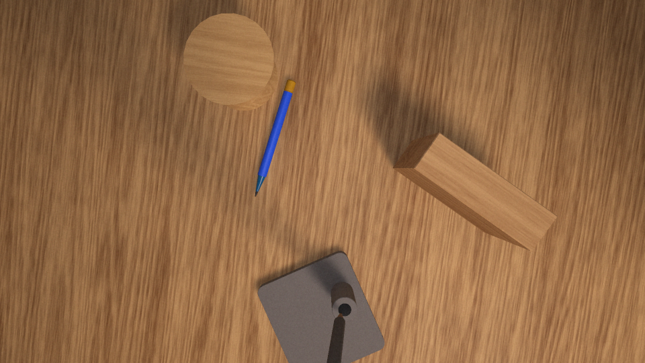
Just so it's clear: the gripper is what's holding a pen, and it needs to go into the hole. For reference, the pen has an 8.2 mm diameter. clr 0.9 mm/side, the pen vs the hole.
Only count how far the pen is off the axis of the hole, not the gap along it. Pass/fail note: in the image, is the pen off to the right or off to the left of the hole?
Off to the left
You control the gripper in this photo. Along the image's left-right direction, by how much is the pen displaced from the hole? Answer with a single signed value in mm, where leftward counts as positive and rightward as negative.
+3.1 mm
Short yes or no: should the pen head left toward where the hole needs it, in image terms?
No
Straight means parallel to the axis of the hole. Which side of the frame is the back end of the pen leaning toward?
Left
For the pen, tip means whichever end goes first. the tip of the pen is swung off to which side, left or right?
right
